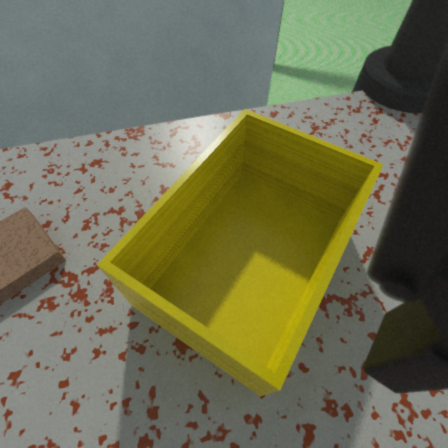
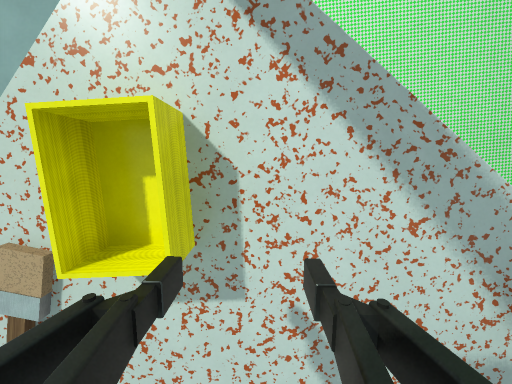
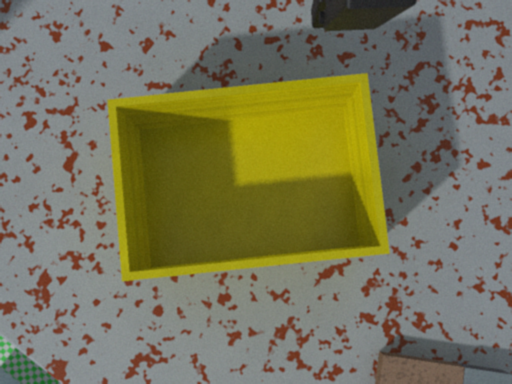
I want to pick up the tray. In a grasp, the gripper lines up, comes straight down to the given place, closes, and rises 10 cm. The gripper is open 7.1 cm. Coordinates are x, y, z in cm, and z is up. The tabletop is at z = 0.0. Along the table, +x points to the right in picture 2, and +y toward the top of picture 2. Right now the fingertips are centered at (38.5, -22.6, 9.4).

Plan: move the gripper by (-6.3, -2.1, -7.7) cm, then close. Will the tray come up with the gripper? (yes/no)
no
